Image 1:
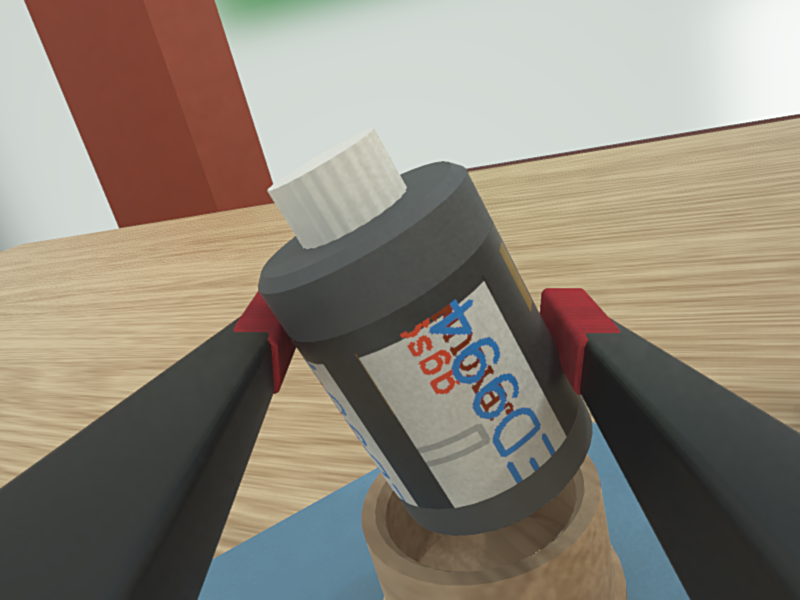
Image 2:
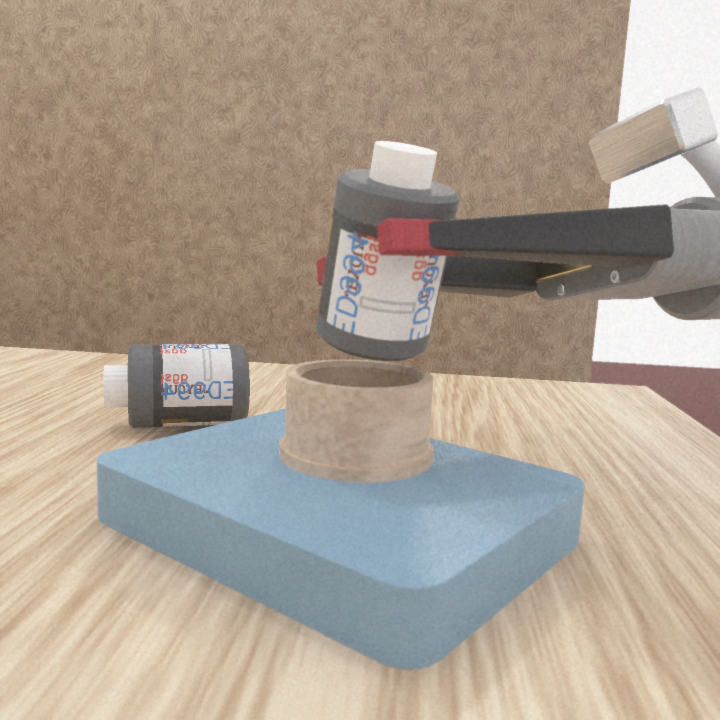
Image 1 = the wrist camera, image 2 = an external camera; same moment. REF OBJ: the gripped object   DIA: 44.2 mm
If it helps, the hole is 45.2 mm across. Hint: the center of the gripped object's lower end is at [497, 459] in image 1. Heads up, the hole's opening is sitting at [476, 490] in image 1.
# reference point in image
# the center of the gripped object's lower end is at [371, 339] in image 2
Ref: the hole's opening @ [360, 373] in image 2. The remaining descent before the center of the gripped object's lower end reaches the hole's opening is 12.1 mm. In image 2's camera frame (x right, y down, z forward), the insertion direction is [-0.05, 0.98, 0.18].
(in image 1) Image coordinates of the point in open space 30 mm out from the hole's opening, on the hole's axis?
[448, 379]
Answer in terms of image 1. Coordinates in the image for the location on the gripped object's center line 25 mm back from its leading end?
[444, 369]
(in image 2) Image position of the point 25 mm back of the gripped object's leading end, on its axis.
[382, 278]
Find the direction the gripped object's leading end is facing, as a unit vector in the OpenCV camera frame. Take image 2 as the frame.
[-0.16, 0.90, 0.40]
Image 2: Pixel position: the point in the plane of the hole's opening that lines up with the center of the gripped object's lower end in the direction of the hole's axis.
[369, 369]
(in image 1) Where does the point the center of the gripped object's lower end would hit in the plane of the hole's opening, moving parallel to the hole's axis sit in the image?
[507, 503]
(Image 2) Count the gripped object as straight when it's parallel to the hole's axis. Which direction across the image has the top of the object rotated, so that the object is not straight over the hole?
Right
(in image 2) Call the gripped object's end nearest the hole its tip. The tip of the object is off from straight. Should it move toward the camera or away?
toward
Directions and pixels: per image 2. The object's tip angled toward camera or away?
away
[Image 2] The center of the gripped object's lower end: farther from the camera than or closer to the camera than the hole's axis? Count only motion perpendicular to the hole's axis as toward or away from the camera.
farther
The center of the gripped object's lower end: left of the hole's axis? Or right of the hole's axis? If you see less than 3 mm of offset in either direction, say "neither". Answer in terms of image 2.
right
